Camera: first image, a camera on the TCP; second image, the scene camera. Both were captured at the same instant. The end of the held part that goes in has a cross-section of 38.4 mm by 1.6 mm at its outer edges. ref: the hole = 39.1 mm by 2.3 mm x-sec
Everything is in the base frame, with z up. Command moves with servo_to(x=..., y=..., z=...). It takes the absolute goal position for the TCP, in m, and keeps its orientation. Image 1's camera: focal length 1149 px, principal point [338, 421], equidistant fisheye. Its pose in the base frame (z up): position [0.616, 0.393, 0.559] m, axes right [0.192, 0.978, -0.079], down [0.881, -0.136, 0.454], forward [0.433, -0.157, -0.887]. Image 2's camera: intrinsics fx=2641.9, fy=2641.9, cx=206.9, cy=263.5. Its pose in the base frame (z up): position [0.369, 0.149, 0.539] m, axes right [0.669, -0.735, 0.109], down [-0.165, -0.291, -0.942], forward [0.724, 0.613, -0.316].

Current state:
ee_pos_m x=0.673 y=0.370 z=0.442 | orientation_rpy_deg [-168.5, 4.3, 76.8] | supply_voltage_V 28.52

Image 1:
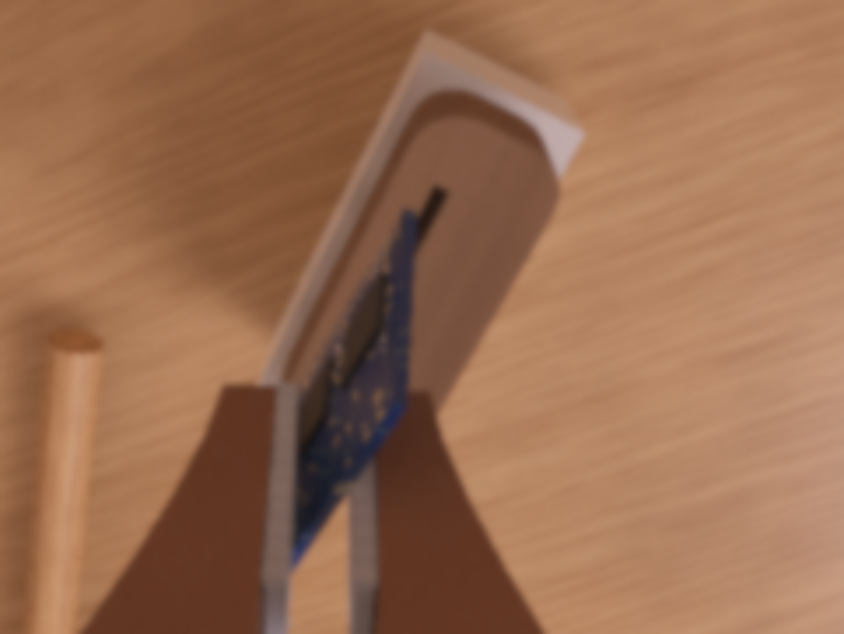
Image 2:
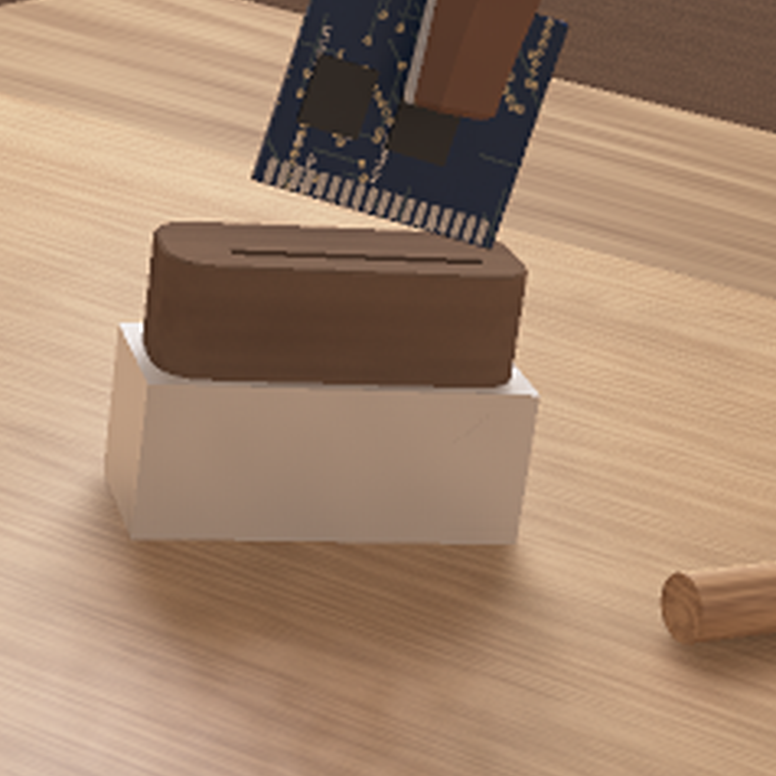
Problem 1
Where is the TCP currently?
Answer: x=0.673 y=0.370 z=0.442

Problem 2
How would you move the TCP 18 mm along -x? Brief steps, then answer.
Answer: Now at x=0.673 y=0.370 z=0.442
Move by x=-0.018 y=0.000 z=0.000
x: 0.673 - 0.018 = 0.655
y: 0.370 + 0.000 = 0.370
z: 0.442 + 0.000 = 0.442
Answer: servo_to(x=0.655, y=0.370, z=0.442)

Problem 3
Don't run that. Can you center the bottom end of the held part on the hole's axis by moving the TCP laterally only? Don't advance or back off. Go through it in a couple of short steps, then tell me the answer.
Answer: Now at x=0.673 y=0.370 z=0.442
Move by x=0.003 y=0.003 z=0.000
x: 0.673 + 0.003 = 0.676
y: 0.370 + 0.003 = 0.373
z: 0.442 + 0.000 = 0.442
Answer: servo_to(x=0.676, y=0.373, z=0.442)
